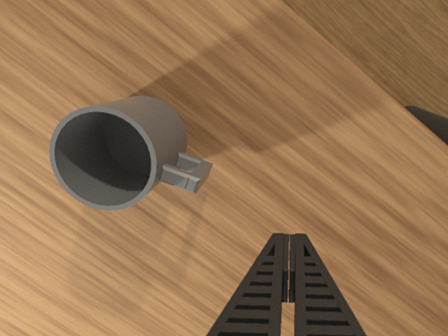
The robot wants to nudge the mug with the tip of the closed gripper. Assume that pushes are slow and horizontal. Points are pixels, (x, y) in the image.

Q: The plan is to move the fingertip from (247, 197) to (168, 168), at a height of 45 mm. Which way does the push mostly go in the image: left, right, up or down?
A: left

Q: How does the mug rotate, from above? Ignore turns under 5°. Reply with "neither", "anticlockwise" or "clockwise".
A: neither
